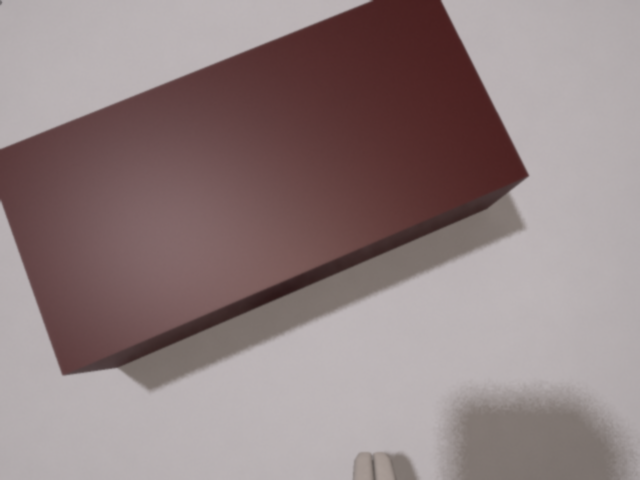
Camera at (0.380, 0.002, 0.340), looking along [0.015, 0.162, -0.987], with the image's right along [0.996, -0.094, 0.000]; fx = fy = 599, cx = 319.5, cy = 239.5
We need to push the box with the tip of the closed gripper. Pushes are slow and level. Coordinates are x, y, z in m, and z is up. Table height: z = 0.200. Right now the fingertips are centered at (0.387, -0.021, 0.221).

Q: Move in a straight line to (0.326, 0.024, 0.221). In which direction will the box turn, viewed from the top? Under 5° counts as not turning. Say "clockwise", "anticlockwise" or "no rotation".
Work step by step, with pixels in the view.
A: The push goes from (371, 457) to (43, 251).
In the view, it goes mostly left.
The center of mass is at (263, 185). Projected to the push's height, it's at (260, 177).
The push's line passes below the center of mass.
Pushing left, below the center of mass, turns it clockwise.
Answer: clockwise
